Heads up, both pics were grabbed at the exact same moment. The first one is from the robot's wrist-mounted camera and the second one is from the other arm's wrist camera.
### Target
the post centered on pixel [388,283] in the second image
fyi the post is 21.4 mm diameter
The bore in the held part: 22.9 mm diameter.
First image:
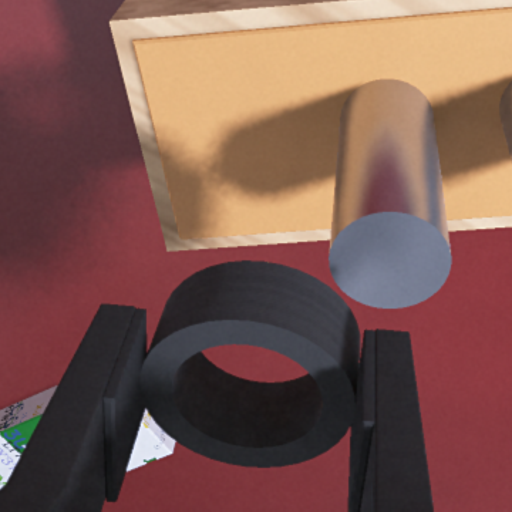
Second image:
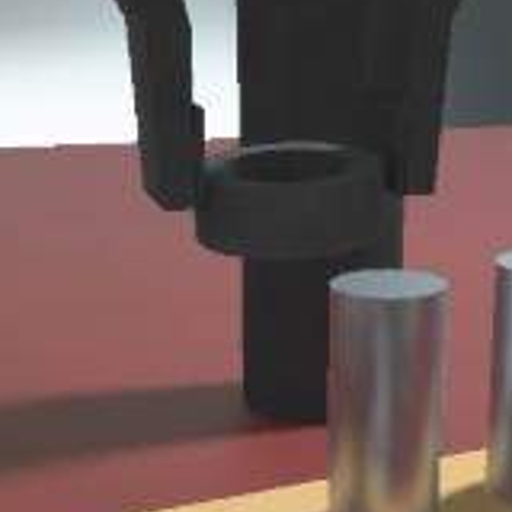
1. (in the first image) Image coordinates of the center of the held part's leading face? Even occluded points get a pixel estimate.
(261, 334)

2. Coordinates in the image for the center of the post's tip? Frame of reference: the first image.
(390, 261)

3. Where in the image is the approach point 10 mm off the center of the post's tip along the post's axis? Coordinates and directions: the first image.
(390, 304)

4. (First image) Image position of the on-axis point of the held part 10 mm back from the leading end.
(249, 388)

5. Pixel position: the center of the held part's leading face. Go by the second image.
(289, 233)

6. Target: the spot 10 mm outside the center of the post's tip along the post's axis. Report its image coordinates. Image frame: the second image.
(389, 228)

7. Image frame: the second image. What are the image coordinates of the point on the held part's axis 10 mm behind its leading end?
(288, 175)

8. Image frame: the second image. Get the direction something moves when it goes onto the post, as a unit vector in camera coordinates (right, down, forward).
[0.02, 0.92, 0.40]

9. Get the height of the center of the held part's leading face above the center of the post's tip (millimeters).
12.1

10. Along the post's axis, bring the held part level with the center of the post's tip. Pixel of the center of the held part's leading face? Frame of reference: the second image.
(289, 301)

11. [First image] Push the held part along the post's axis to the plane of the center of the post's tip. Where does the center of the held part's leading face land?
(270, 281)

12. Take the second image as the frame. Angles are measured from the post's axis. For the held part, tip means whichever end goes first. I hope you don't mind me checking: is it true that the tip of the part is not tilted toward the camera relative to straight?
Yes

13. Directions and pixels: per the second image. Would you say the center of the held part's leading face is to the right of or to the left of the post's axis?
Left

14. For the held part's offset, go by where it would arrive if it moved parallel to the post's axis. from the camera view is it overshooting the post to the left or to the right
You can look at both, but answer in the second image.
to the left

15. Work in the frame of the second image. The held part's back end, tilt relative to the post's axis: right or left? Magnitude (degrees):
1° left

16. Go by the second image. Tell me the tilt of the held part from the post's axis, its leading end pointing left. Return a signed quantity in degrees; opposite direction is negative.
-1

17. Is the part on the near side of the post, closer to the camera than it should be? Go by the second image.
Yes

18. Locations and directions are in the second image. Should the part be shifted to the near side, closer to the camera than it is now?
No

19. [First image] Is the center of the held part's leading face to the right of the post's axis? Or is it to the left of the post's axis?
Left

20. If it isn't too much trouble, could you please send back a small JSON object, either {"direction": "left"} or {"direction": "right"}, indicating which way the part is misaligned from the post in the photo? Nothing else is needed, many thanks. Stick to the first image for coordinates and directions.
{"direction": "left"}

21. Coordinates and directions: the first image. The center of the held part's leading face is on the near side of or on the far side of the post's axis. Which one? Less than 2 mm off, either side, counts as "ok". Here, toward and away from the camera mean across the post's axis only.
Far side

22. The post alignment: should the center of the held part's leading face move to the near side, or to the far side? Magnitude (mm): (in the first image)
6.3 mm to the near side
